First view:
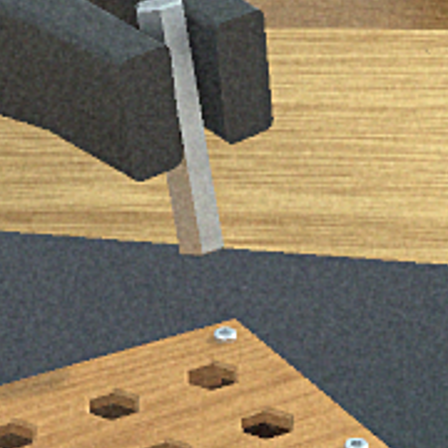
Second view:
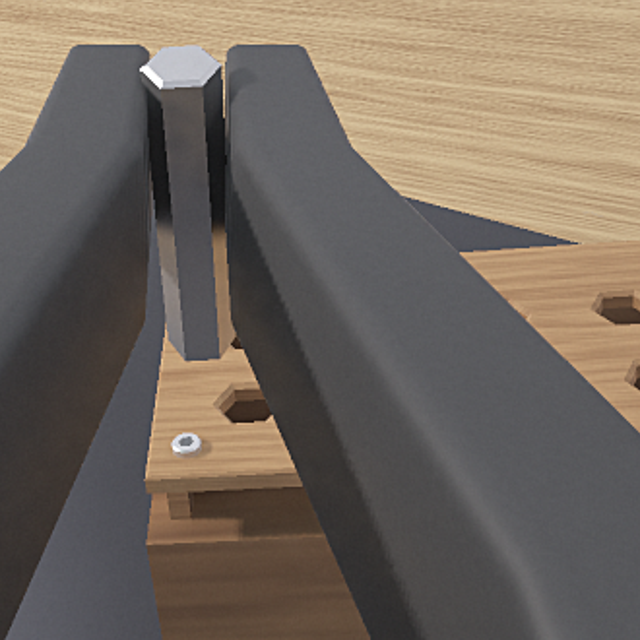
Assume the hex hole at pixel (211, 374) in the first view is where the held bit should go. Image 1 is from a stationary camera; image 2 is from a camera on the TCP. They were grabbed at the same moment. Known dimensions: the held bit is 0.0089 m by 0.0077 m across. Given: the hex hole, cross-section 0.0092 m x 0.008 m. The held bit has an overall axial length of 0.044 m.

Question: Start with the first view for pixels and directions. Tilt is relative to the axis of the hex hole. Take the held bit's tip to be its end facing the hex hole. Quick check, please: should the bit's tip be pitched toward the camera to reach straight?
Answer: No

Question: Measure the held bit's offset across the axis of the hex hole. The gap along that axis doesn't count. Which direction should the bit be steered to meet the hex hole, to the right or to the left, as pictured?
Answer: It should be steered to the right.

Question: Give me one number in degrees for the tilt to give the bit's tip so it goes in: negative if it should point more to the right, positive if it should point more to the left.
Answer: +10°

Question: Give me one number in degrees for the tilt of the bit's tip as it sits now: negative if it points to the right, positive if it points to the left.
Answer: -10°

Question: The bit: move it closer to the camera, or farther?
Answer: Closer
